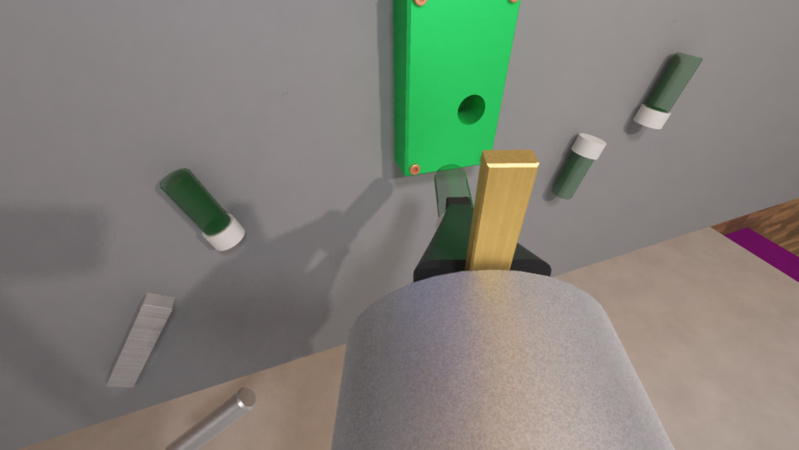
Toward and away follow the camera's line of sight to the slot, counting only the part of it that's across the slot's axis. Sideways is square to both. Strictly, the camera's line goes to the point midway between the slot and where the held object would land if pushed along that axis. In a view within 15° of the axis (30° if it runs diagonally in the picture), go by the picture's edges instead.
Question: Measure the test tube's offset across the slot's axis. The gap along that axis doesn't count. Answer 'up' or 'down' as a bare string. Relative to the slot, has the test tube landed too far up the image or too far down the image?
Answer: down
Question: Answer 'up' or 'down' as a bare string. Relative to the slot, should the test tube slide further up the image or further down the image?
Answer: up
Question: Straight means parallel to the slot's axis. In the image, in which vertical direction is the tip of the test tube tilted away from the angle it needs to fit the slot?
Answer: Up
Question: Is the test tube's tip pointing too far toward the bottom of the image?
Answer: No
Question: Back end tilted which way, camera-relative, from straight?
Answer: Toward the camera.
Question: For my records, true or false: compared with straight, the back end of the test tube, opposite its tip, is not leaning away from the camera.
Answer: True
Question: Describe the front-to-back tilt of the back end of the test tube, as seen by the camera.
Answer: Leaning toward the camera
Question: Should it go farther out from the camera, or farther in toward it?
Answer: Farther out from the camera, 3 mm.
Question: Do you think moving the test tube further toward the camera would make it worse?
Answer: Yes
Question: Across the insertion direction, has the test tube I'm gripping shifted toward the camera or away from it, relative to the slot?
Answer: It has shifted toward the camera.
